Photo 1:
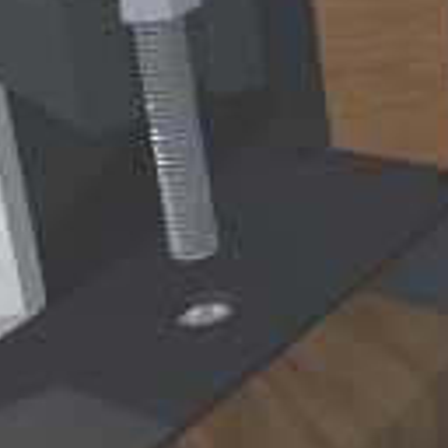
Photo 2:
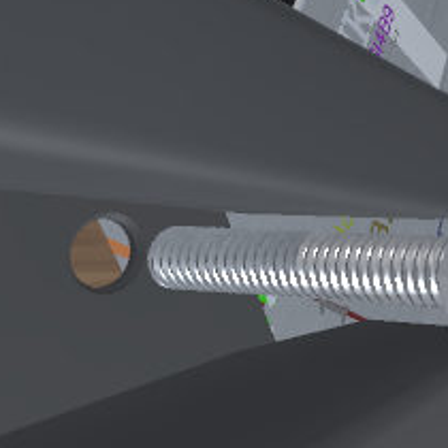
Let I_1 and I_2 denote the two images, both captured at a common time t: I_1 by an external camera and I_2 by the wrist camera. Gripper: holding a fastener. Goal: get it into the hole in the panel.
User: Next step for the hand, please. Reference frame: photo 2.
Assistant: It's lined up and straight, so push it straight in.
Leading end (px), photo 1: (194,250)
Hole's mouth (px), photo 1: (203,308)
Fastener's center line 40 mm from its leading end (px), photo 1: (157,19)
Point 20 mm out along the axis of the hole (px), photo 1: (186,199)
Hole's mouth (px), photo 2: (108,253)
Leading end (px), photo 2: (173,257)
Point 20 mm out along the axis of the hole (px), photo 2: (230,260)
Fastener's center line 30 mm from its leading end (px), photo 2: (377,268)
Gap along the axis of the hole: 10.9 mm
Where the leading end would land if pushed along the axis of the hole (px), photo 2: (109,253)
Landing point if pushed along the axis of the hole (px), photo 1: (204,308)
